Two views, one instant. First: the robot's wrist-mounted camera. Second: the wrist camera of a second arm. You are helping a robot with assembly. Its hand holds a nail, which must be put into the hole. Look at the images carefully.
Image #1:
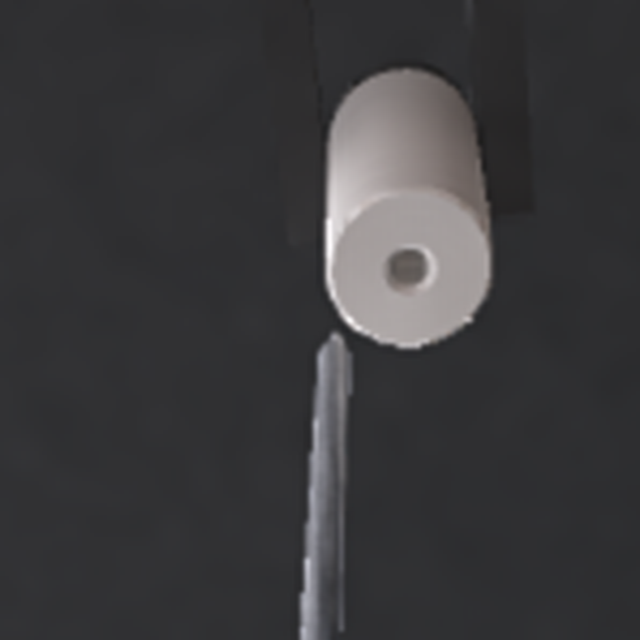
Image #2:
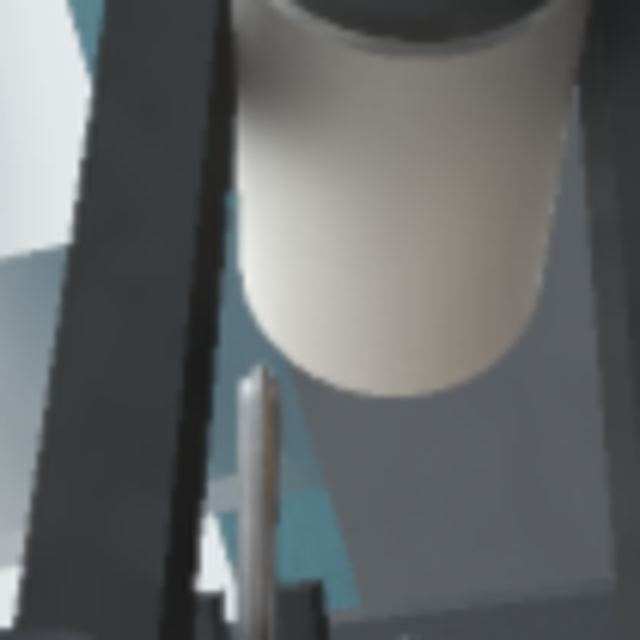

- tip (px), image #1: (335, 334)
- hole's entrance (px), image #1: (410, 270)
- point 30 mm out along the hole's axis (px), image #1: (422, 460)
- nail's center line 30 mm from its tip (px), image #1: (323, 571)
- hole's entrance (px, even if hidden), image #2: (391, 263)
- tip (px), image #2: (261, 366)
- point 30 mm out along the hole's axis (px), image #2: (374, 524)
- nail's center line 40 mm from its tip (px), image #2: (254, 623)
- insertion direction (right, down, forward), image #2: [0.02, -0.60, -0.80]
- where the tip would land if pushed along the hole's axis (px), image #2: (259, 264)
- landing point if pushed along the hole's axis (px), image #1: (336, 276)
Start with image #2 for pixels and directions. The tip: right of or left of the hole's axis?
left
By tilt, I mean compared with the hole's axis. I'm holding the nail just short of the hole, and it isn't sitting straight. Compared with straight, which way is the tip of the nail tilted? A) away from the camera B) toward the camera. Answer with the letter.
B
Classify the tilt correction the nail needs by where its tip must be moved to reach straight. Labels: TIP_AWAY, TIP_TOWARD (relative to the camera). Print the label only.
TIP_AWAY
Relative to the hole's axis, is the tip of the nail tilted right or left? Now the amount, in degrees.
right, 1 degree
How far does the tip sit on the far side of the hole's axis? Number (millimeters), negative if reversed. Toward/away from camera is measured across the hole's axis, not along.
0
